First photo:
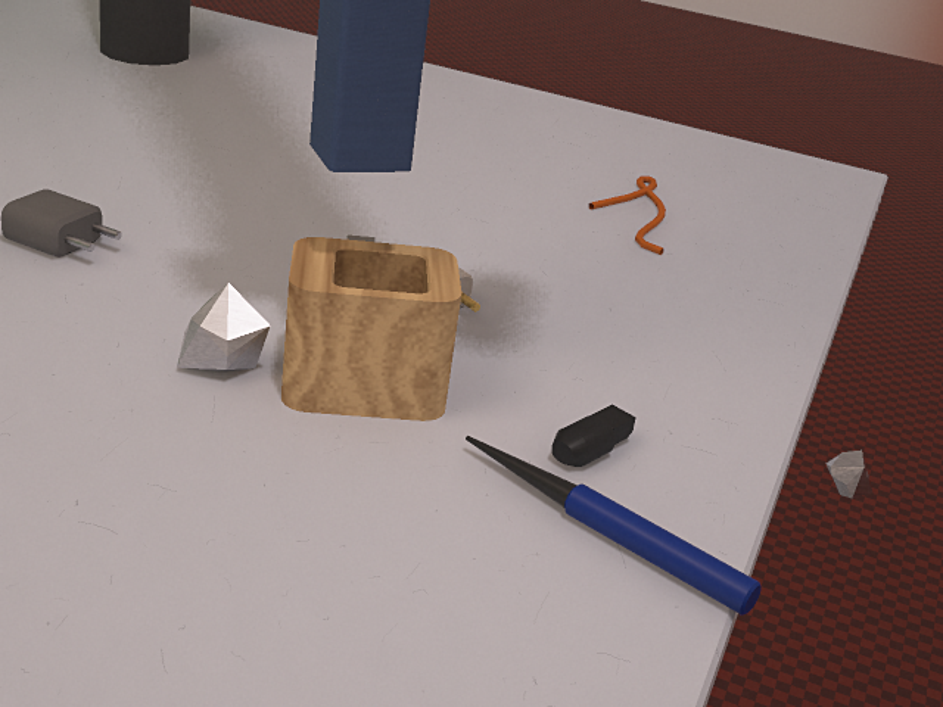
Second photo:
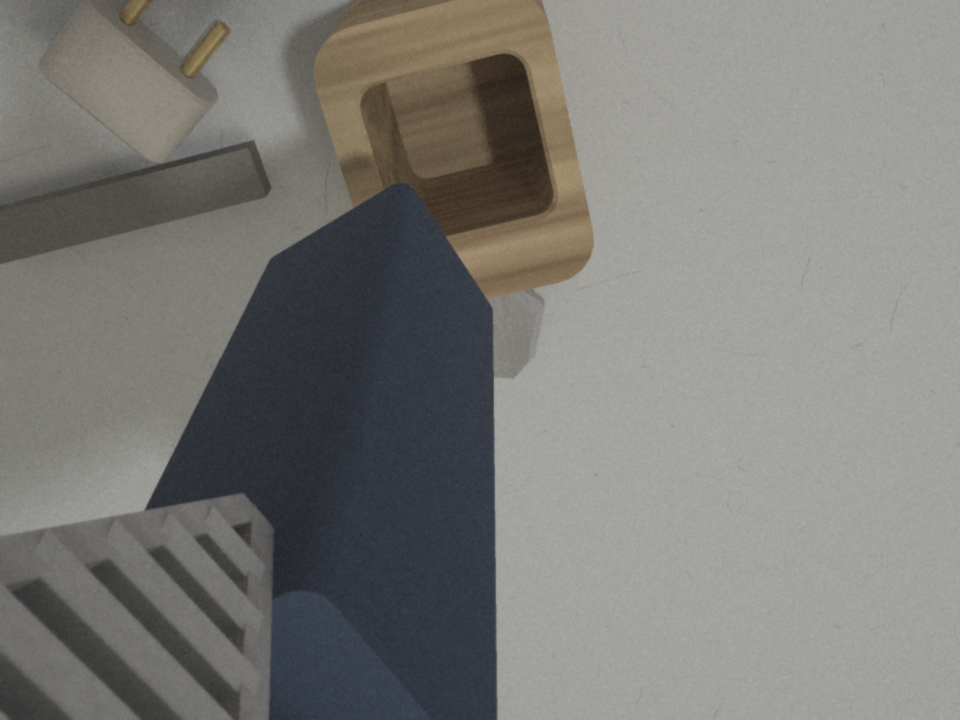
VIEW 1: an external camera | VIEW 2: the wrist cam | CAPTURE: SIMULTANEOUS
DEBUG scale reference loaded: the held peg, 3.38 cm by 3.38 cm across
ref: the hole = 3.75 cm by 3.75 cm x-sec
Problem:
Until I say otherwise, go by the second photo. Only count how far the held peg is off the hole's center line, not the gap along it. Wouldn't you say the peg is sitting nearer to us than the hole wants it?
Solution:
No
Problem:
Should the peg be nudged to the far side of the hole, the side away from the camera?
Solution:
No
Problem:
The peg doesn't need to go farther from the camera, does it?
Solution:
No, it doesn't.
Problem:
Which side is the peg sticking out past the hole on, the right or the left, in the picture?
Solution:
left
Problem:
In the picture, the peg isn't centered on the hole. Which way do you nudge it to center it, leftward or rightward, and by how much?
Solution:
Rightward, 11 mm
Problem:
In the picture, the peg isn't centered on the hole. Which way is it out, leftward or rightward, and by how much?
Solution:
Leftward, 11 mm
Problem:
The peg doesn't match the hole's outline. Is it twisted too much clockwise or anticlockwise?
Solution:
anticlockwise
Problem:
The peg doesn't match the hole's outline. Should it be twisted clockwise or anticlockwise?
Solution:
clockwise
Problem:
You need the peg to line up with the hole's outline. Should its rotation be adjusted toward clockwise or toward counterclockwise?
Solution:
It should be adjusted toward clockwise.
